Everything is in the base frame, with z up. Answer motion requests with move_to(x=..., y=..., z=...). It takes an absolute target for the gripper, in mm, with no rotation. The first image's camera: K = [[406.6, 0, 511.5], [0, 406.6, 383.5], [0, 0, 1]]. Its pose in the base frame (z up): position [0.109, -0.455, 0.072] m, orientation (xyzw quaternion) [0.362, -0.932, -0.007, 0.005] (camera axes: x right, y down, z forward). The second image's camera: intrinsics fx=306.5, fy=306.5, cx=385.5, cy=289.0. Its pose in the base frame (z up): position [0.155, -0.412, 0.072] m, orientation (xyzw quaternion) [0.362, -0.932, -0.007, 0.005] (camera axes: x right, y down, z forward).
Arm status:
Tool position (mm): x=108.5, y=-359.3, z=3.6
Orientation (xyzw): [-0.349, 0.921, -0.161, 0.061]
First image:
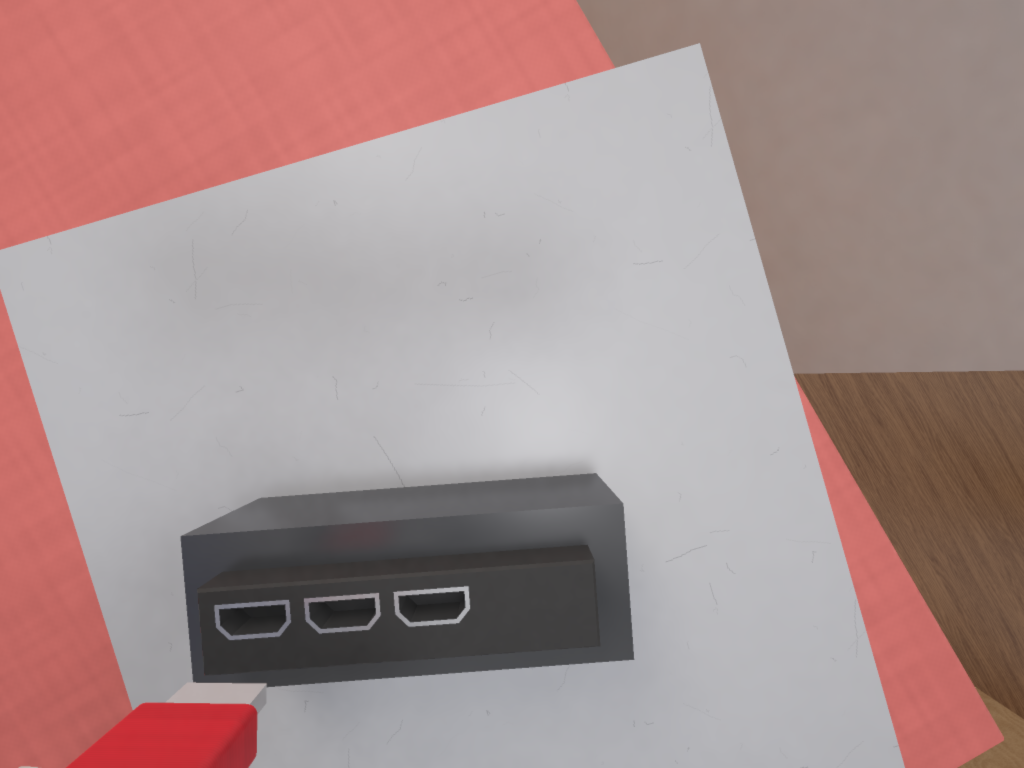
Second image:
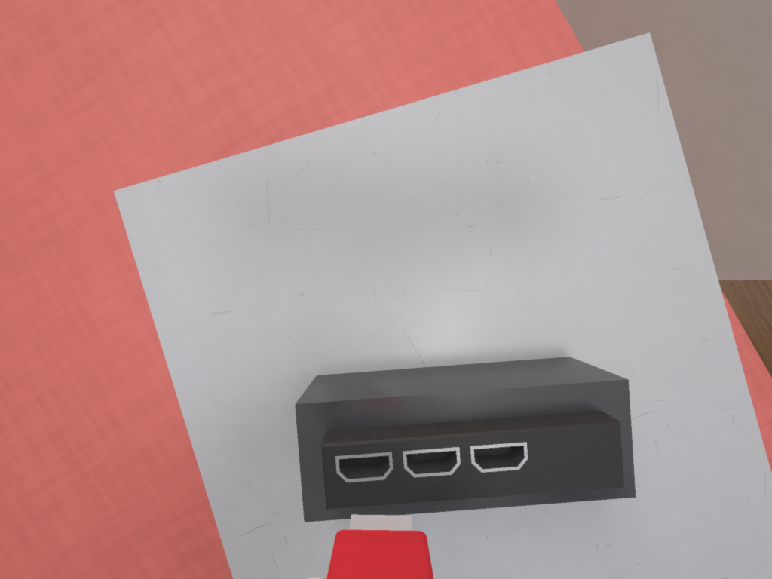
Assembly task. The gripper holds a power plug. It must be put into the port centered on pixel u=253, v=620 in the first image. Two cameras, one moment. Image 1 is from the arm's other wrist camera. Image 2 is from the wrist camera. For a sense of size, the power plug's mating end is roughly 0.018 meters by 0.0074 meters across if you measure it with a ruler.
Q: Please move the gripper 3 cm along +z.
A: move_to(x=108.5, y=-359.3, z=33.6)
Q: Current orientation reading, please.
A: [-0.349, 0.921, -0.161, 0.061]
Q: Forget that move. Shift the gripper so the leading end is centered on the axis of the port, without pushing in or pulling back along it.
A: move_to(x=117.4, y=-359.7, z=3.6)
